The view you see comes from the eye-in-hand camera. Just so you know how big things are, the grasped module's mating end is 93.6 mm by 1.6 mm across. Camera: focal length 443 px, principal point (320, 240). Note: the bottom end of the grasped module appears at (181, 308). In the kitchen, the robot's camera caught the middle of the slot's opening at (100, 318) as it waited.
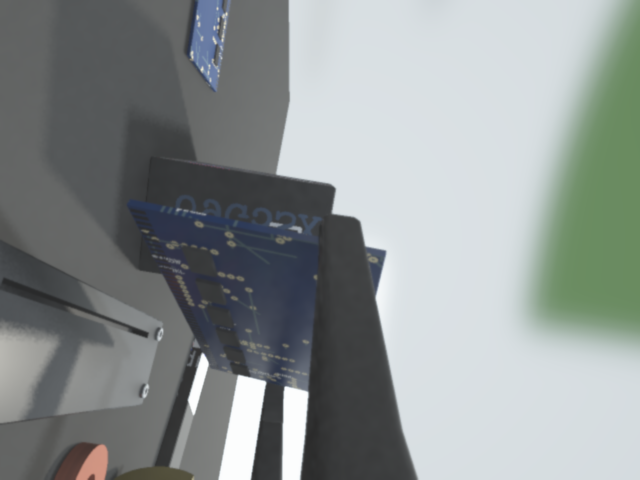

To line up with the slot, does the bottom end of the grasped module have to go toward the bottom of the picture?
Yes
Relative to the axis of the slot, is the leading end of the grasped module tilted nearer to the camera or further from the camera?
Further
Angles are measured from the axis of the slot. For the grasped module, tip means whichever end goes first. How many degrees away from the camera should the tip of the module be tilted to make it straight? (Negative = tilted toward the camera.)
-8°
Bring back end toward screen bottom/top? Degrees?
Toward screen top, 4°
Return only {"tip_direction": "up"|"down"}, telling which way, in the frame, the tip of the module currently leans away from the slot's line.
{"tip_direction": "up"}
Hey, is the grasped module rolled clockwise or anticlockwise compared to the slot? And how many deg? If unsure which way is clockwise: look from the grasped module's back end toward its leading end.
Clockwise, 17°
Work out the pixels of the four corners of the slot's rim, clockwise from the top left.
(8, 279), (147, 332), (146, 338), (4, 291)
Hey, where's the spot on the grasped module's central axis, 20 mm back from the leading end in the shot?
(246, 323)
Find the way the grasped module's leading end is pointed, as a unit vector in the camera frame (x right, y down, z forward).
[-0.97, -0.19, 0.13]
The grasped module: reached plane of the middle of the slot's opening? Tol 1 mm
No
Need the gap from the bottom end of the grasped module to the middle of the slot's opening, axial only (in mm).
21.9 mm
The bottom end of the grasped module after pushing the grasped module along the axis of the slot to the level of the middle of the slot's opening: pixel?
(106, 296)
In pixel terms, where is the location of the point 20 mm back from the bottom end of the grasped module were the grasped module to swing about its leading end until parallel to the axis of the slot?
(249, 318)
